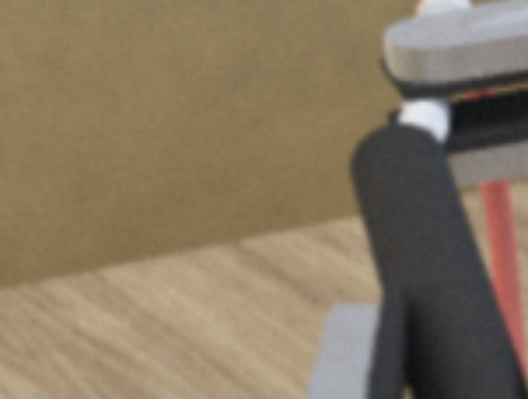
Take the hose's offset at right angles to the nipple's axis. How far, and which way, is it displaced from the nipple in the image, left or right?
1.6 mm left
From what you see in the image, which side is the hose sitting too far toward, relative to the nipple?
The left
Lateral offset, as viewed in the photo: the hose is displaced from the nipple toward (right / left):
Left
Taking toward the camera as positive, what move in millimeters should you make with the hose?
-1.1 mm
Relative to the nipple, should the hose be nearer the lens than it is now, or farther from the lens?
Farther
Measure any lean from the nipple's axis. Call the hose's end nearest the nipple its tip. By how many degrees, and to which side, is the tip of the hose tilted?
16° to the left
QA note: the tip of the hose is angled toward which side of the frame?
Left
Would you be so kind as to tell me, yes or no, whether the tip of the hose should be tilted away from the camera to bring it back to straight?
Yes
